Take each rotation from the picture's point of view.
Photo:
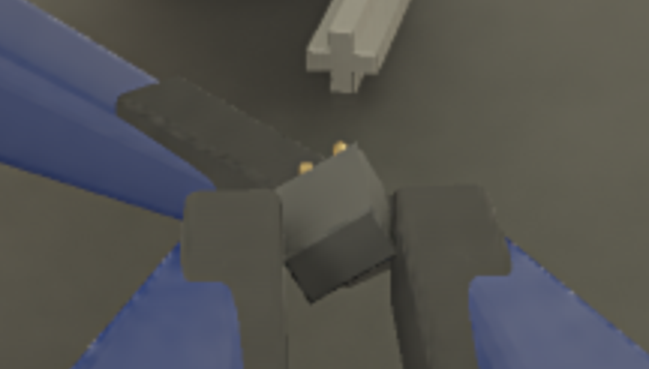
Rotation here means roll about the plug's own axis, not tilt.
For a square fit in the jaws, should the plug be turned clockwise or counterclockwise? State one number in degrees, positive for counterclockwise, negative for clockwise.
-30
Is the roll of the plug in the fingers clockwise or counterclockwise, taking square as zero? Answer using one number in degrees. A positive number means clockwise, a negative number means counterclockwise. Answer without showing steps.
-30
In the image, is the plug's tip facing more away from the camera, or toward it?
Away
